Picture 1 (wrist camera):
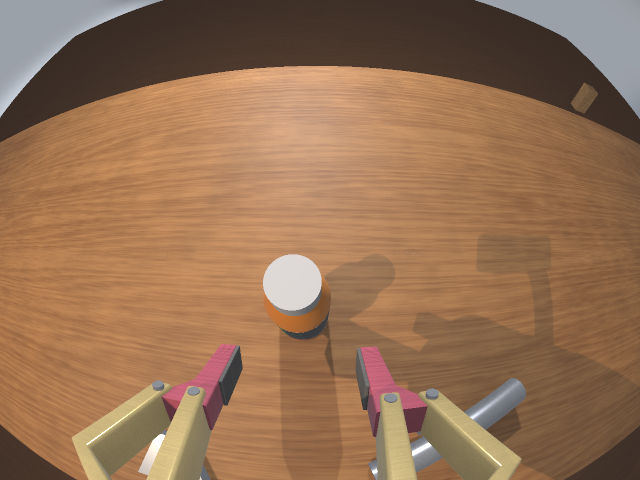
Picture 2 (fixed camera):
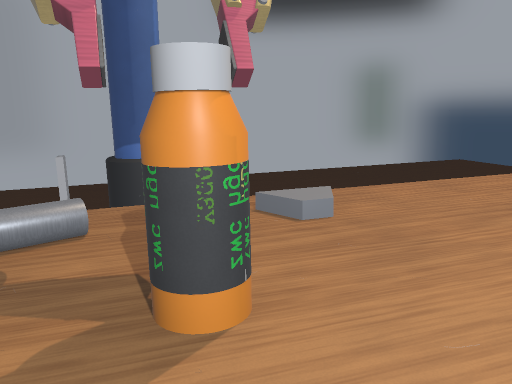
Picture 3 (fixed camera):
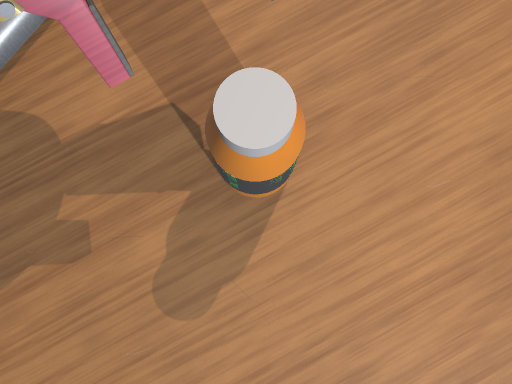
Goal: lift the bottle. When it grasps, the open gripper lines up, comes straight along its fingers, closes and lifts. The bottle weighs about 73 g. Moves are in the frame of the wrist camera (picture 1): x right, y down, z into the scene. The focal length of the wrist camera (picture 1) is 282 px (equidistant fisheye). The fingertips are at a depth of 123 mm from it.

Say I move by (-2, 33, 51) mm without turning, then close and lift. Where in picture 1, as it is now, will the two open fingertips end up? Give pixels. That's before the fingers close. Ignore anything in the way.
(261, 370) and (341, 372)

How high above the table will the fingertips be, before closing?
32 mm

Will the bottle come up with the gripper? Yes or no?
No

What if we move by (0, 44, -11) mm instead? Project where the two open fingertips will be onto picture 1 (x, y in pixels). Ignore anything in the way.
(244, 440) and (354, 443)

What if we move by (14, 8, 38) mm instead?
(281, 345) and (371, 344)

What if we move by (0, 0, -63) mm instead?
(187, 437) and (382, 447)

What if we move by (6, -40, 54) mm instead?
(270, 264) and (356, 264)
